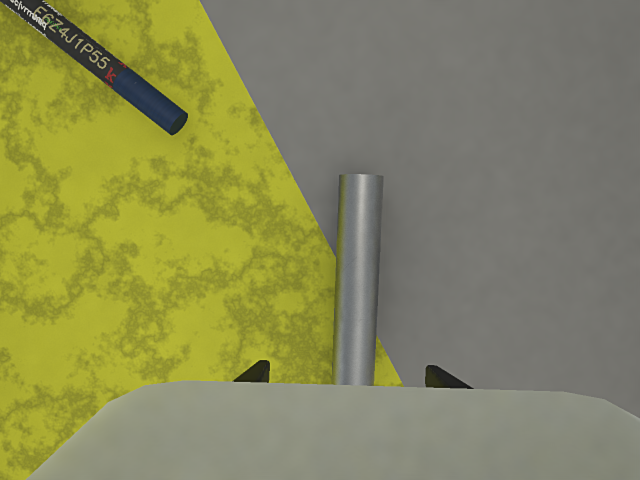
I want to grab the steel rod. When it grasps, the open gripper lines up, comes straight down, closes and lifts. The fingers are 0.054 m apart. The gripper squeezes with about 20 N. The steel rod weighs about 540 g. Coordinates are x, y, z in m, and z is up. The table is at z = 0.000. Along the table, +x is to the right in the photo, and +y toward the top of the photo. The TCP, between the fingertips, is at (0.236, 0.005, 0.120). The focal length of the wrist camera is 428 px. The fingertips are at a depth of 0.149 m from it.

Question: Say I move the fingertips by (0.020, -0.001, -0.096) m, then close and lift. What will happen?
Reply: It slips out as the fingers close.

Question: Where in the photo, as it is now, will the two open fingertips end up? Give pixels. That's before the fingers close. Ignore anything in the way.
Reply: (326, 306) and (421, 308)

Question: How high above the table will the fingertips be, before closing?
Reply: 0.023 m

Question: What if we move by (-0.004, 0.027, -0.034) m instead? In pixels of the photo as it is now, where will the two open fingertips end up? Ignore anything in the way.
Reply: (268, 276) and (397, 280)

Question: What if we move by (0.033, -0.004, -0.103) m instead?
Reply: (347, 307) and (439, 309)
